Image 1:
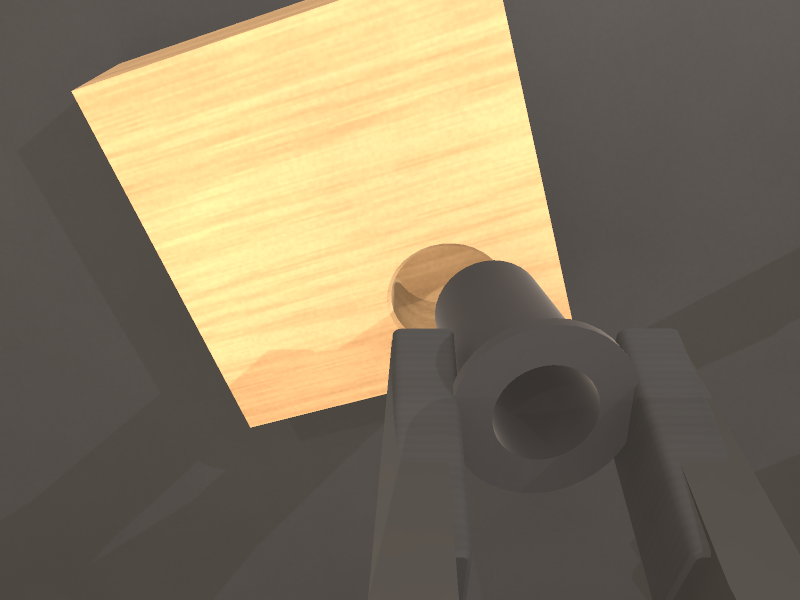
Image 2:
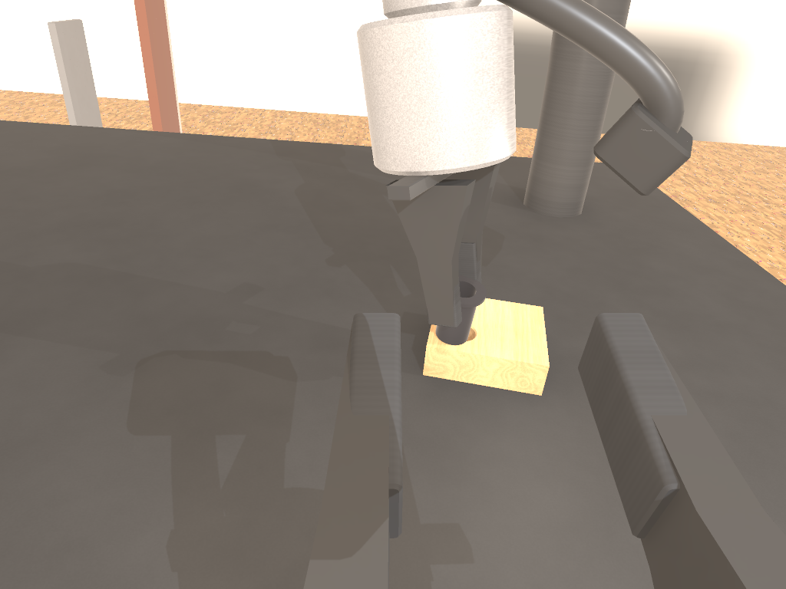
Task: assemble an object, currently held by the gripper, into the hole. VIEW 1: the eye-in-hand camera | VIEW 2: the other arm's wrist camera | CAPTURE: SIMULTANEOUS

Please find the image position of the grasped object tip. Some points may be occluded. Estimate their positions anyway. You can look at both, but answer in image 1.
[488, 311]
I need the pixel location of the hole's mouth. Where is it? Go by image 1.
[447, 298]
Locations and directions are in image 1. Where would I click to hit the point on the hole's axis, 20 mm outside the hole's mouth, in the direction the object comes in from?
[456, 367]
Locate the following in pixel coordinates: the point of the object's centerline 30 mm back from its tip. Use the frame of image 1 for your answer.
[543, 408]
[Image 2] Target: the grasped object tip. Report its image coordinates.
[451, 333]
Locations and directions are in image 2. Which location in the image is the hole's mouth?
[458, 331]
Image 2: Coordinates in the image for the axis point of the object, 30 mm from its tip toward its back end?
[462, 290]
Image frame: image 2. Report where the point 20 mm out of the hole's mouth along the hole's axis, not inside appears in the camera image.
[463, 300]
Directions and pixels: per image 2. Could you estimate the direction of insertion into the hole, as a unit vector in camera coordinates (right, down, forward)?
[-0.07, 0.86, 0.50]
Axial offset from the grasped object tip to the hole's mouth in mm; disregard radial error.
1.6 mm
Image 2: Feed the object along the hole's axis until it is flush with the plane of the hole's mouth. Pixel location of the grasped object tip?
[451, 336]
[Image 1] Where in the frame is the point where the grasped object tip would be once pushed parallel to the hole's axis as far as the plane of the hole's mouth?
[487, 307]
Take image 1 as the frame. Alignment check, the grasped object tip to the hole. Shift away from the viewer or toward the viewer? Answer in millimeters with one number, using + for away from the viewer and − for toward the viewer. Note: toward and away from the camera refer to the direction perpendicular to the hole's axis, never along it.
-2.9
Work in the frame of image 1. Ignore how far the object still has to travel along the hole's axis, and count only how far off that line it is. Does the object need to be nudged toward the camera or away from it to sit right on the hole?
Toward it
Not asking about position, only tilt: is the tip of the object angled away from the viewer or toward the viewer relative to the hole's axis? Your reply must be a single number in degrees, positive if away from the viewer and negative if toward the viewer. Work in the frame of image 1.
5
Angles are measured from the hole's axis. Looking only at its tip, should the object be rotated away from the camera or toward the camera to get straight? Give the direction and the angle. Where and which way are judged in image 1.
Toward the camera, 5°
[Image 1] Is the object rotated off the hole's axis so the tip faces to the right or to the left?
Left
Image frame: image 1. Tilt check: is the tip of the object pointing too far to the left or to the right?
left
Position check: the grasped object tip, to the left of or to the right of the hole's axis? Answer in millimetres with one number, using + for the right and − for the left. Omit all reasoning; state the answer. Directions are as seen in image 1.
6.4
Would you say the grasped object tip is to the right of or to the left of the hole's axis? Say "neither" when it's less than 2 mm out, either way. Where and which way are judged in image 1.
Right
